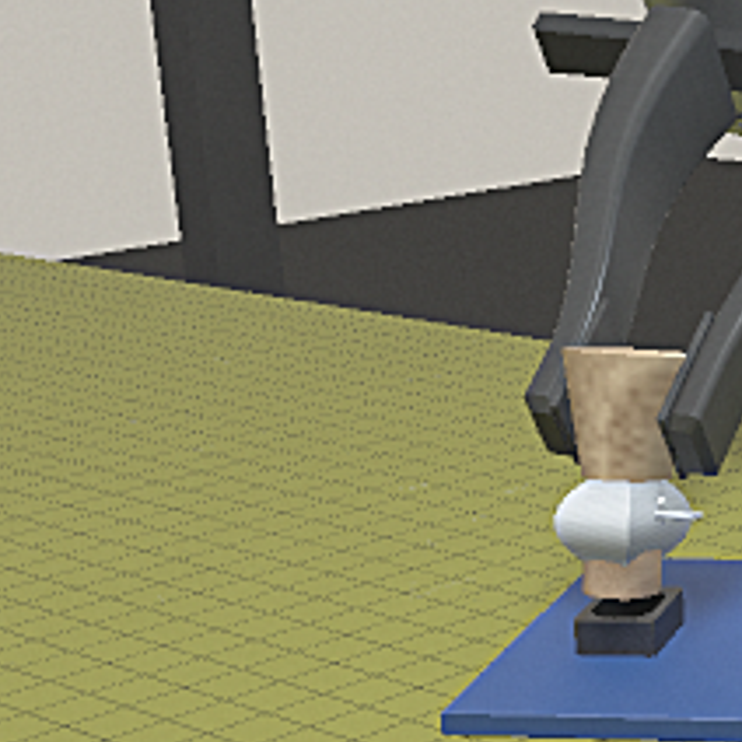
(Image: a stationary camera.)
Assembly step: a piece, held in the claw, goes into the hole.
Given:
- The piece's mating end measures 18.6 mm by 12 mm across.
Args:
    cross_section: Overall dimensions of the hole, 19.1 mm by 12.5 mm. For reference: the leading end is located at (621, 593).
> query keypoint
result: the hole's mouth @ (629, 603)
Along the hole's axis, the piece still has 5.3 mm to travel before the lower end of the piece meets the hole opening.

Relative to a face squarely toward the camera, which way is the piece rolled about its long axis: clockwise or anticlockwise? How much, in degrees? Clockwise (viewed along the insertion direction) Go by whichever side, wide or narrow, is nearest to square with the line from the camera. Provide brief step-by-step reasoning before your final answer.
Across its leading end, its midline runs from (594, 590) to (648, 596)
Square to the camera, that would run from (591, 592) to (651, 595)
So it's rolled about 25° clockwise
Final answer: clockwise, 25°

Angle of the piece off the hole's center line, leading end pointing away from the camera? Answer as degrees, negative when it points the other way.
-10

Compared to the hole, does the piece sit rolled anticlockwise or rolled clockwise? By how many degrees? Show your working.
Across its leading end, its midline runs from (594, 590) to (648, 596)
Matched to the hole, that would run from (592, 591) to (650, 596)
So it's rolled about 9° clockwise
Final answer: clockwise, 9°

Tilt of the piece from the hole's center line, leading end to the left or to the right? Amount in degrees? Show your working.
Leading end at (621, 593)
30 mm back along its center line: (629, 437)
If it were straight, that would be at (609, 441)
The difference has a component of 19.5 px to the right
At about 5.37 px/mm, that's 19.5 / 5.37 = 3.6 mm
Its upper end leans asin(3.6 / 30) = 7° that way, so its leading end points to the left
Final answer: left, 7°

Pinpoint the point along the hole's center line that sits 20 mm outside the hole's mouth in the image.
(621, 505)

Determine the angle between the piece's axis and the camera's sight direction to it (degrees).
83°

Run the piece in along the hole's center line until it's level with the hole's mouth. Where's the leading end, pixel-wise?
(623, 619)
